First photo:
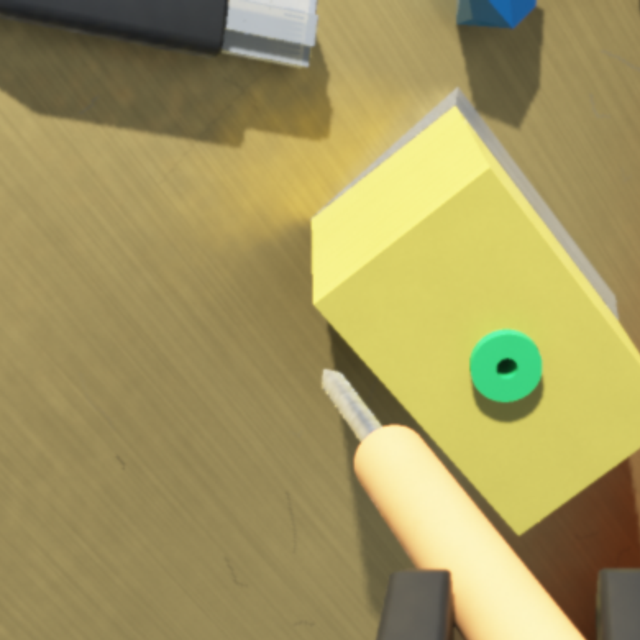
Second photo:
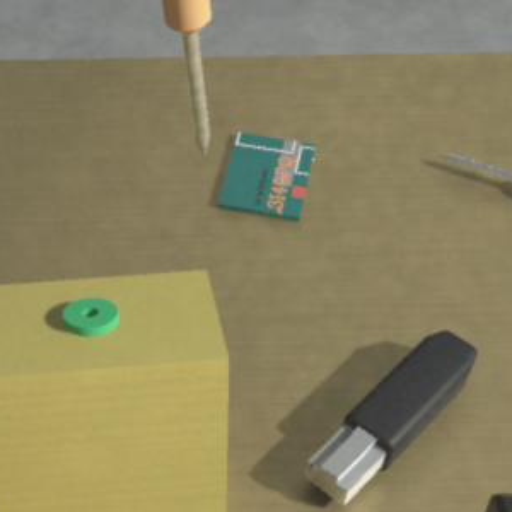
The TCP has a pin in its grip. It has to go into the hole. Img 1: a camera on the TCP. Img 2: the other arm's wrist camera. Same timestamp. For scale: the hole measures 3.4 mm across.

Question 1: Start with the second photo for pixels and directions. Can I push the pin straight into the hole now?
No. Swing the pin's tail end 6° right and 12° to the far side, pivoting on its leading end. Shift the pin 24 mm left and 17 mm to the near side. Then push it straight in.
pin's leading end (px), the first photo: [324, 370]
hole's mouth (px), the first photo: [506, 368]
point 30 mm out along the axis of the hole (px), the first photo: [538, 451]
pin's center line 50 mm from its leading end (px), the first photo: [451, 543]
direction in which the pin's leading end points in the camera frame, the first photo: [-0.37, -0.38, 0.85]
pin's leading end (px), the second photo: [204, 154]
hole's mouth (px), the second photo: [90, 312]
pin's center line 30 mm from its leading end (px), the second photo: [187, 15]
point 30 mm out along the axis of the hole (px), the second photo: [78, 175]
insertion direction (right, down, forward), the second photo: [0.03, 0.78, 0.62]
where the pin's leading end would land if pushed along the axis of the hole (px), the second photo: [204, 264]
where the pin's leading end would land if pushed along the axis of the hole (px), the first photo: [322, 307]
